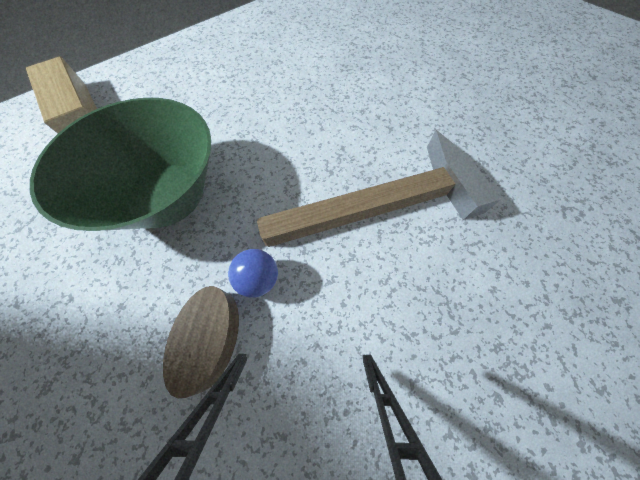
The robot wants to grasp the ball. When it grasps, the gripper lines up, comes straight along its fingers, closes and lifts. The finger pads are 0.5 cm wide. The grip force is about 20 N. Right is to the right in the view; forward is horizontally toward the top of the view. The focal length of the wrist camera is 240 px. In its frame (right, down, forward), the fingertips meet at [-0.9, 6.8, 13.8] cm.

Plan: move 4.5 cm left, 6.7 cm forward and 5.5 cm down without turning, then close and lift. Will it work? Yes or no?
Yes

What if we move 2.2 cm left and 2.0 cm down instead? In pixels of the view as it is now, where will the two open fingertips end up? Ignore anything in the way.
[222, 356] and [324, 356]

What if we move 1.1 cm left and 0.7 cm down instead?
[232, 356] and [343, 357]

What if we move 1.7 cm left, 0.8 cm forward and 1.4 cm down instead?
[228, 342] and [332, 343]

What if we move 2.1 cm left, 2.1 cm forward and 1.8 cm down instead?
[228, 322] and [326, 323]

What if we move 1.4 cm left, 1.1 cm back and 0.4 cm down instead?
[222, 377] and [338, 378]

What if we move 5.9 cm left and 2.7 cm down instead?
[171, 355] and [269, 356]
